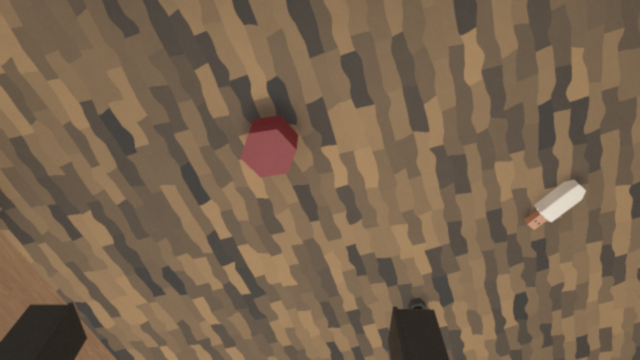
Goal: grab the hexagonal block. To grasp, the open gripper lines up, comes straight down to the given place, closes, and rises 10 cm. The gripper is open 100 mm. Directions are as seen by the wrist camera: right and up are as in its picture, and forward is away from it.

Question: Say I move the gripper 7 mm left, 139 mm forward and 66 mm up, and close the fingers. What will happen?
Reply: It's held firmly, and lifts cleanly.

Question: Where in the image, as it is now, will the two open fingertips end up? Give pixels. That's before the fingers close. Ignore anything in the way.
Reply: (192, 149) and (343, 151)

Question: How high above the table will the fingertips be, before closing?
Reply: 6 mm
